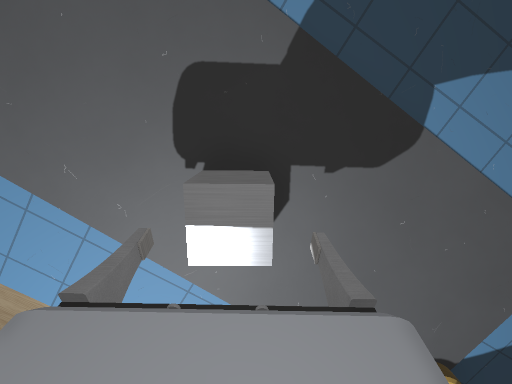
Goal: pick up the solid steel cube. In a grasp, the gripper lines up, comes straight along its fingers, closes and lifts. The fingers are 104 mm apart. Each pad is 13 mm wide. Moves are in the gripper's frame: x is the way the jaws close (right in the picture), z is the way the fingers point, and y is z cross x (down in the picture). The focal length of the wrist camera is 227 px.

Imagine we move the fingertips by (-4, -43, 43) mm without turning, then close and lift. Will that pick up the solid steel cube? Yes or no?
No

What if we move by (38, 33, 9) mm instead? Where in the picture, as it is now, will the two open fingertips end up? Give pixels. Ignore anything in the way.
(215, 263) and (351, 266)

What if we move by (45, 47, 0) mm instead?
(224, 285) and (360, 288)
